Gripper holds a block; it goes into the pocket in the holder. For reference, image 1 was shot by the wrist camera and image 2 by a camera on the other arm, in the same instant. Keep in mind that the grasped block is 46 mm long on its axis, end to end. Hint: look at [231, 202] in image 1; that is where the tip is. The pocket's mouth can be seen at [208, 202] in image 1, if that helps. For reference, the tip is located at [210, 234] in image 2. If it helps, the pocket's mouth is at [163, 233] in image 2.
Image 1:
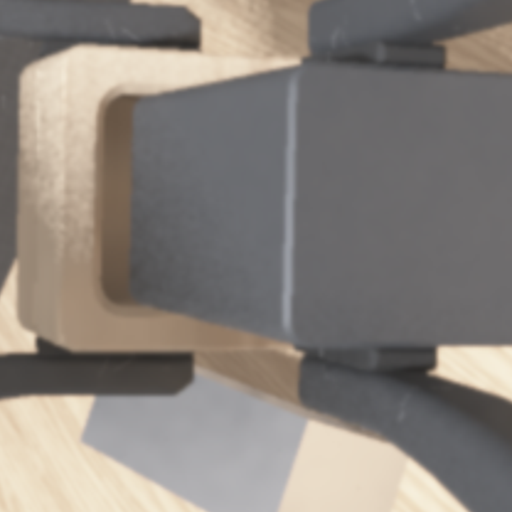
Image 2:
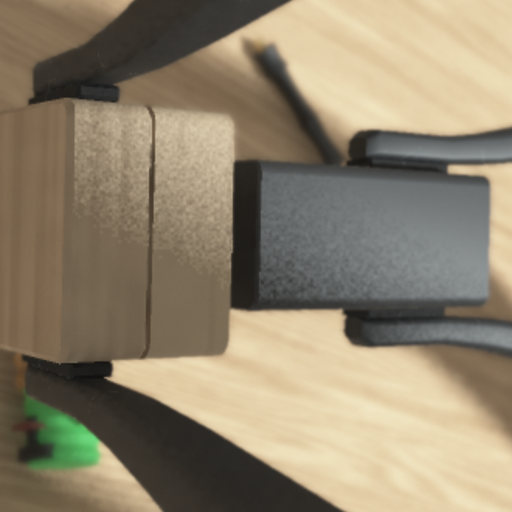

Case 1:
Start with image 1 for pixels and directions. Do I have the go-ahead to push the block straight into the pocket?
Yes. It's lined up and straight, so slide it straight in.
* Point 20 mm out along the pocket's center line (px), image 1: [270, 203]
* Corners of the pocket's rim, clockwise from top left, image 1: [106, 91], [310, 101], [304, 307], [101, 307]
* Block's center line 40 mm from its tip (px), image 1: [387, 206]
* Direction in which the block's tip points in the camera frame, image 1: [-0.37, -0.04, 0.93]
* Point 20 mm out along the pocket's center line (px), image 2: [275, 235]
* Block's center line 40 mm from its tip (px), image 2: [411, 239]
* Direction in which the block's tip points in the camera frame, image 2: [-0.87, -0.02, -0.49]
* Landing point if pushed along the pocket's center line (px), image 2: [163, 233]
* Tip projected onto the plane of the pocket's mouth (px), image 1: [208, 202]
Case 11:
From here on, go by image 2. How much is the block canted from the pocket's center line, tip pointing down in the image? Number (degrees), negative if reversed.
0
